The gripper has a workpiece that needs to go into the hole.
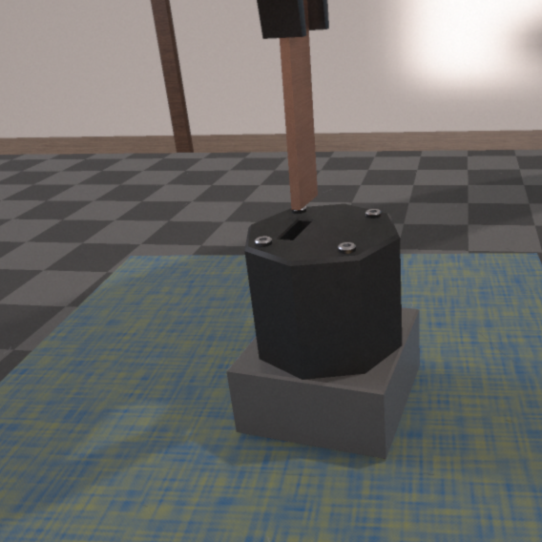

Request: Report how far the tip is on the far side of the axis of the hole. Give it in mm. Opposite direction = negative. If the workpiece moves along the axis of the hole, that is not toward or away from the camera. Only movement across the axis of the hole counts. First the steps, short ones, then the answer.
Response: Tip at (305, 202), hole at (295, 228)
Gap along the axis ≈ 9.6 mm
Pushed straight in, it lands at (306, 223)
Its miss has a component of 3.9 px farther from the camera
Scale that way ≈ 0.86 px/mm
Offset = 3.9 / 0.86 = 4.5 mm
=> 4.5
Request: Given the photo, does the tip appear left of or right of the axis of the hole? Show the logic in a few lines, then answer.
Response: Tip at (305, 202), hole at (295, 228)
Gap along the axis ≈ 9.6 mm
Pushed straight in, it lands at (306, 223)
Its miss has a component of 11.7 px right
Scale that way ≈ 2.4 px/mm
Offset = 11.7 / 2.4 = 4.9 mm
=> Right
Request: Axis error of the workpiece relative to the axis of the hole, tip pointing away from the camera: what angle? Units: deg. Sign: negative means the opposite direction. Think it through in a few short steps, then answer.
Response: If it were straight, the workpiece would be seen about 71° from end-on
It's seen about 72° from end-on
Its back end leans 72 - 71 = 1° farther from the camera, so its tip points closer to the camera
=> -1
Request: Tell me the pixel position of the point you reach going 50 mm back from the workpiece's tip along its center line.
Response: (297, 77)
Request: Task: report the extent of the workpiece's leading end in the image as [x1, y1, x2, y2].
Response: [291, 194, 317, 210]
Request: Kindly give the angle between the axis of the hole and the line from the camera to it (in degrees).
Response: 69 degrees
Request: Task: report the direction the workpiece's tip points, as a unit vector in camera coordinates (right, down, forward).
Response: [0.03, 0.92, 0.40]
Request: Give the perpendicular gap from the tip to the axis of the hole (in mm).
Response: 6.7 mm
